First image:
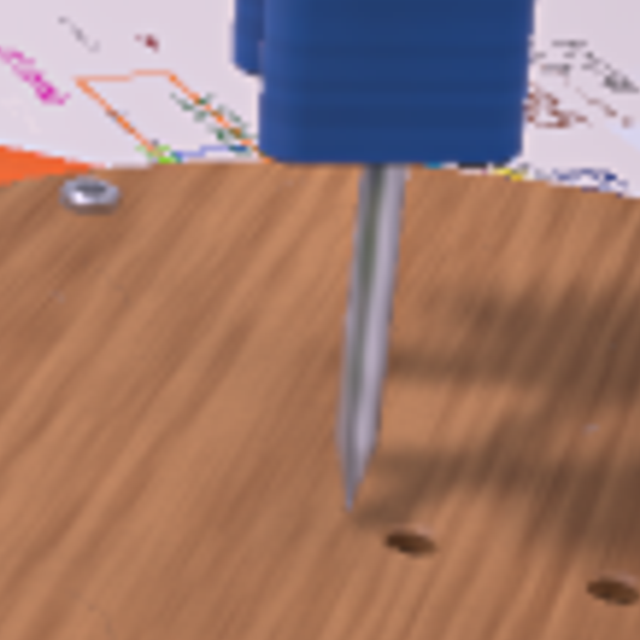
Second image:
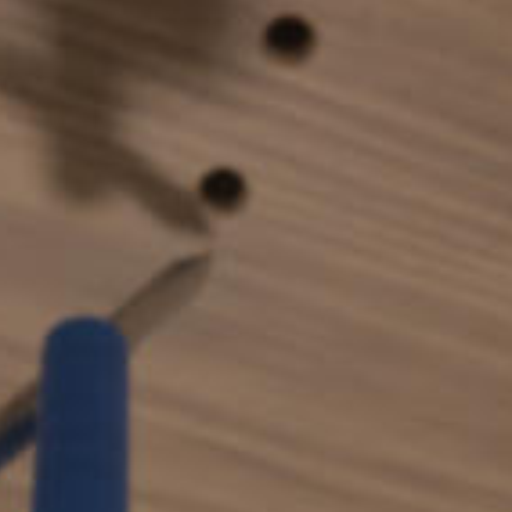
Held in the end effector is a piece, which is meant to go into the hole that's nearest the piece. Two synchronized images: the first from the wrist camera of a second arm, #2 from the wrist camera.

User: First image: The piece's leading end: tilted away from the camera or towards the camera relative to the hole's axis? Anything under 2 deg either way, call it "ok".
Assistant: towards
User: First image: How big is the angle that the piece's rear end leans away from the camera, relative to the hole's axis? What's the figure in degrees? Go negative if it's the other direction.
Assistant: 31
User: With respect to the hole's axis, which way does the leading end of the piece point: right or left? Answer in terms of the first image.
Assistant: right
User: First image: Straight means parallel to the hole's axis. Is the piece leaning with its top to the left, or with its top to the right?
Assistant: Top to the left
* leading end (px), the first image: x=348, y=508
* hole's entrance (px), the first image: x=412, y=538
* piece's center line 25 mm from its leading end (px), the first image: x=380, y=201
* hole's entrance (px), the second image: x=222, y=191
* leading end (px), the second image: x=213, y=254
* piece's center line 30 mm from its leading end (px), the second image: x=31, y=412
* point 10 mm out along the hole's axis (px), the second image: x=227, y=250
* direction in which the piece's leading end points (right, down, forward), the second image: [0.51, -0.19, 0.84]
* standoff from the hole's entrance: 1.9 mm
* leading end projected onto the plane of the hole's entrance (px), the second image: x=212, y=243
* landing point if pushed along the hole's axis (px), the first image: x=345, y=529
